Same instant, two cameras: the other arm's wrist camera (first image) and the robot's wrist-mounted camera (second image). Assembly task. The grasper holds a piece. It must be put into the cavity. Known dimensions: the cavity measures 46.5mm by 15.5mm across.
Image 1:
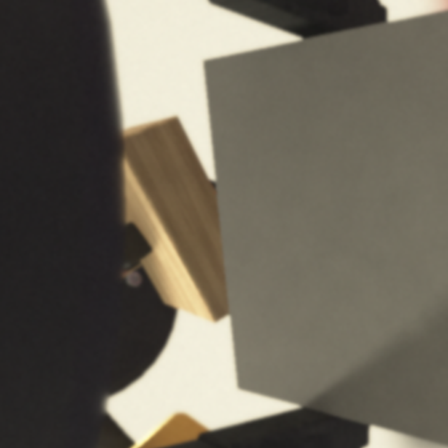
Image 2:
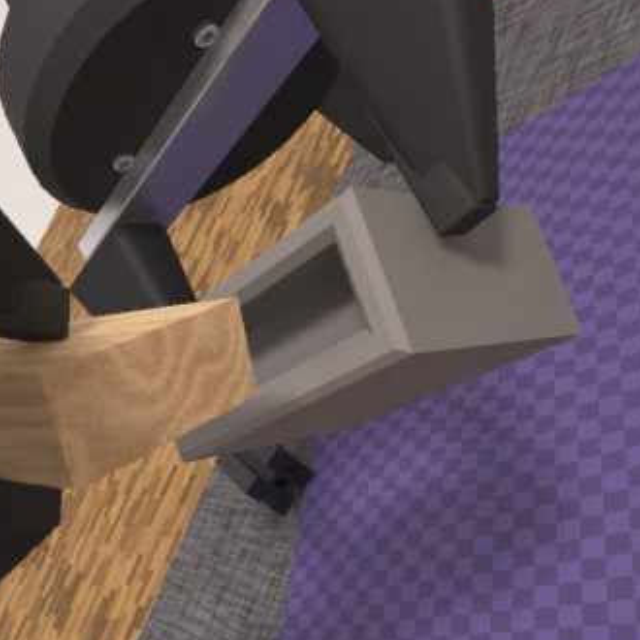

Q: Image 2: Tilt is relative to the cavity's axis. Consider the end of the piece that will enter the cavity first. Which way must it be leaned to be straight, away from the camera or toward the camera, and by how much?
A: Toward the camera, 5.2°
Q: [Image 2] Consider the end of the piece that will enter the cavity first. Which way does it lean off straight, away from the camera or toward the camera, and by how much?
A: Away from the camera, 5.2°
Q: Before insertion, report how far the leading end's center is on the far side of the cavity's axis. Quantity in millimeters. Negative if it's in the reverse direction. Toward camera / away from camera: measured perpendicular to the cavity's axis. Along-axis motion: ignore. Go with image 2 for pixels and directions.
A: -0.1
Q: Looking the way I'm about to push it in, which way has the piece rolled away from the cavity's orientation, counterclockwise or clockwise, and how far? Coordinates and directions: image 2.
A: Clockwise, 21.2°.
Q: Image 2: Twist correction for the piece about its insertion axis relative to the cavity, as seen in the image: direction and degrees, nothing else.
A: counterclockwise 21.2°
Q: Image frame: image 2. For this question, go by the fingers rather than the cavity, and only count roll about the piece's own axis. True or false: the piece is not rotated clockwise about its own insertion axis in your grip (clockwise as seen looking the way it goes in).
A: True
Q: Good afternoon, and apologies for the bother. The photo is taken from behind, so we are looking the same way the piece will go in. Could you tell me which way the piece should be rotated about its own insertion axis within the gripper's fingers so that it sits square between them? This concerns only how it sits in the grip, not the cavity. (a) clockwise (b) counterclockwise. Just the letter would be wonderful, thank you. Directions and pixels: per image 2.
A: a
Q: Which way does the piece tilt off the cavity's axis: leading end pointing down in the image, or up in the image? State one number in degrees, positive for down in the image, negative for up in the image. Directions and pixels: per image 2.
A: -13.0
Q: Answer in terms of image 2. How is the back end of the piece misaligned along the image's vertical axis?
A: Tilted down
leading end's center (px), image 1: (198, 223)
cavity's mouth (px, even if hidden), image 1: (273, 226)
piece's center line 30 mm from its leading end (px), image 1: (154, 218)
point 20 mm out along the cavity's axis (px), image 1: (211, 223)
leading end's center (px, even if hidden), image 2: (142, 353)
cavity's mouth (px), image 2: (248, 343)
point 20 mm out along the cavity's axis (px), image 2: (165, 350)
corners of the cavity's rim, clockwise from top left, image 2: (164, 354), (327, 240), (359, 328), (186, 423)
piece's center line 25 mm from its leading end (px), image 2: (22, 403)
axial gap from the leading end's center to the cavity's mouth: 25.3 mm
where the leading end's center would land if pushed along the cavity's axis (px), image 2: (248, 344)
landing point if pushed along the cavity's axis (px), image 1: (274, 226)
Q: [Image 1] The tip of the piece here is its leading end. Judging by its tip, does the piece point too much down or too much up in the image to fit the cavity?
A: down
